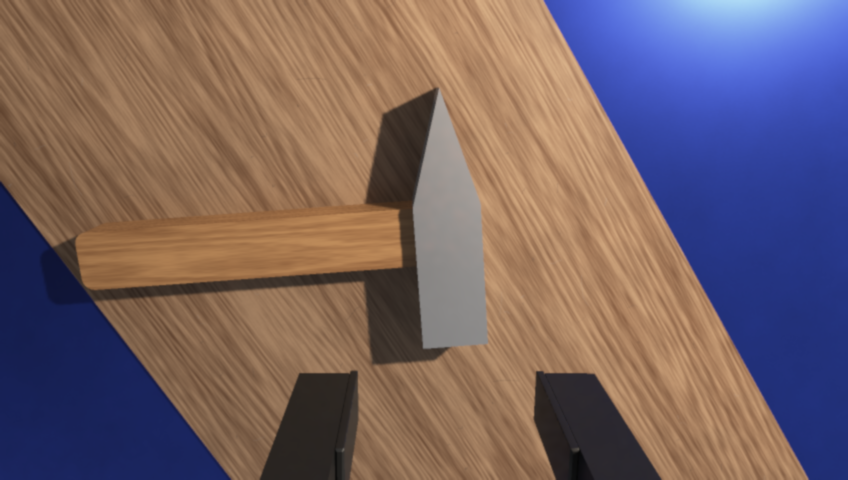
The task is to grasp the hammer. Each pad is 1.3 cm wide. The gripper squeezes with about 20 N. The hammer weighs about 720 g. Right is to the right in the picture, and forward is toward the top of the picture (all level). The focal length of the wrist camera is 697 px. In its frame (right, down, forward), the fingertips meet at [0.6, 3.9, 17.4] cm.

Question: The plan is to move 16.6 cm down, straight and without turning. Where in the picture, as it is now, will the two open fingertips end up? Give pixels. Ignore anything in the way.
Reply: [382, 243] and [473, 244]

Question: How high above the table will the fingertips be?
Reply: 0.9 cm

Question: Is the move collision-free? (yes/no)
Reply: no
